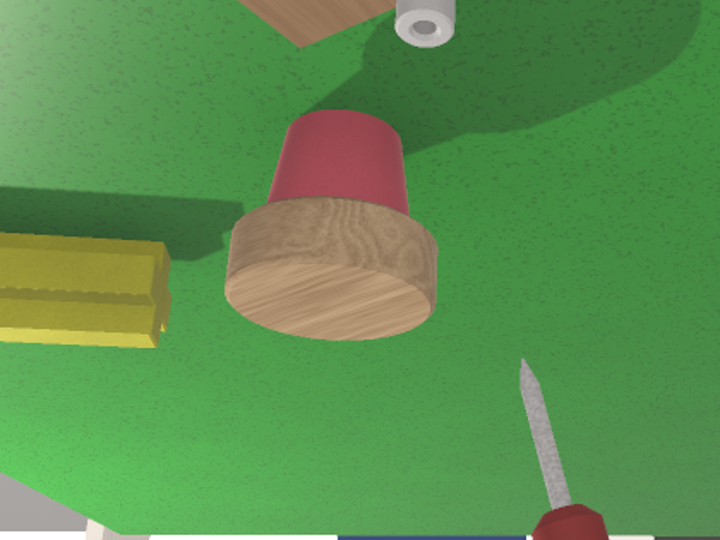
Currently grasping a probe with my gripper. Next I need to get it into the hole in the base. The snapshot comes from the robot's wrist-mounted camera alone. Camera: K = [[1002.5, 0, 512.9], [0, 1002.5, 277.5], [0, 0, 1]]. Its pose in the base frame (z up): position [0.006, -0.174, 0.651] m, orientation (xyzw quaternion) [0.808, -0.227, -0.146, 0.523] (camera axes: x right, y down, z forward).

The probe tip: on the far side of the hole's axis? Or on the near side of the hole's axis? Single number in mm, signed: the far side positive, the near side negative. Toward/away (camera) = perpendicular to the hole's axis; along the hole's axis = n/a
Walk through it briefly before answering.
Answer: Tip at (522, 358), hole at (424, 30)
Gap along the axis ≈ 43.3 mm
Pushed straight in, it lands at (520, 103)
Its miss has a component of 70.1 px to the far side
Scale that way ≈ 3.94 px/mm
Offset = 70.1 / 3.94 = 17.8 mm
Final answer: 17.8

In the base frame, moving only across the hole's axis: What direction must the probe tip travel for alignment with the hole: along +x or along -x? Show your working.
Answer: Move right ≈ -14.7 mm, along [0.83, -0.56, 0.00]
Move to the far side ≈ -17.8 mm, along [-0.56, -0.83, 0.00]
x: -14.7 × 0.83 + -17.8 × -0.56 = -2.2 mm
Final answer: -x

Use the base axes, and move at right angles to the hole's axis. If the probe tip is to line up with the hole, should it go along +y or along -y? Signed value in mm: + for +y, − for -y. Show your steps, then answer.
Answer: Move right ≈ -14.7 mm, along [0.83, -0.56, 0.00]
Move to the far side ≈ -17.8 mm, along [-0.56, -0.83, 0.00]
y: -14.7 × -0.56 + -17.8 × -0.83 = 23.0 mm
Final answer: 23.0

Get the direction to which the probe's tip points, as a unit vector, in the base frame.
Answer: [-0.21, 0.11, -0.97]

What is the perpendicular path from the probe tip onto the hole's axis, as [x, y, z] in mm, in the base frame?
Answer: [-2.3, 23.0, 0.0]

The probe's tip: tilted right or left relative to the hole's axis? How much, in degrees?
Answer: 14° left

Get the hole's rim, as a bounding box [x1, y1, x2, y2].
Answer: [413, 23, 436, 38]

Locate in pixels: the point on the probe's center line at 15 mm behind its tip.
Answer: (549, 459)

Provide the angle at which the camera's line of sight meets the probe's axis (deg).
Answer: 70

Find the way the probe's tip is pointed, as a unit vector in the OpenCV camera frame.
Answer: [-0.24, -0.88, 0.41]

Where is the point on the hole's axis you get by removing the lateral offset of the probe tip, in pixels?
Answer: (412, 309)

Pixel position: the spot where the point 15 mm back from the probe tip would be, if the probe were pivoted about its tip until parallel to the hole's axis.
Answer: (523, 462)
